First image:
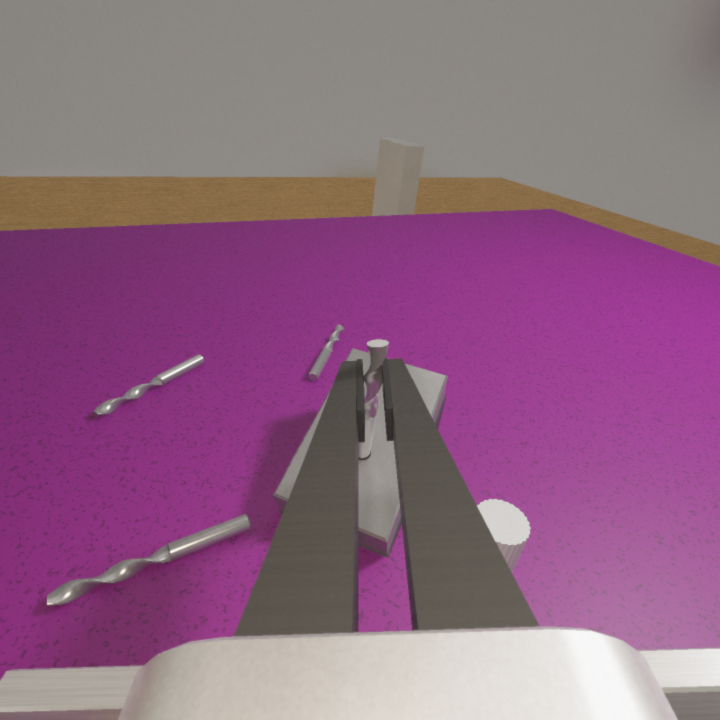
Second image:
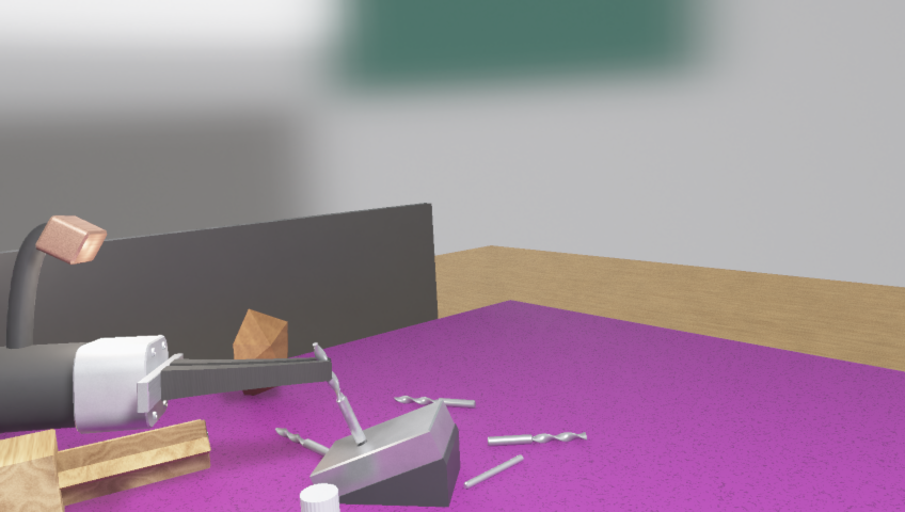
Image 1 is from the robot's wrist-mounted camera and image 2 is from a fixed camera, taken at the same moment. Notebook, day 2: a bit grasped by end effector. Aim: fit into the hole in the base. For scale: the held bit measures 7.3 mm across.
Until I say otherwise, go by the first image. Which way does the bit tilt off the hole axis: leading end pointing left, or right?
Left
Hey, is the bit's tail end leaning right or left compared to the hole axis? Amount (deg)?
Right, 7 degrees
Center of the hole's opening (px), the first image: (362, 452)
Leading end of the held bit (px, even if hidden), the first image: (362, 451)
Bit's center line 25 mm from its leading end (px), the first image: (366, 423)
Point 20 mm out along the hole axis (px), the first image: (360, 431)
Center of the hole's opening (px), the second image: (362, 443)
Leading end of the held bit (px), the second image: (361, 441)
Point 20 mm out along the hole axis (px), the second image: (349, 417)
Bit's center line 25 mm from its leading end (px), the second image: (346, 410)
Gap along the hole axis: 1.6 mm
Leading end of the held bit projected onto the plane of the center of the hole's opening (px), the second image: (362, 443)
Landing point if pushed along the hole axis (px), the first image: (362, 452)
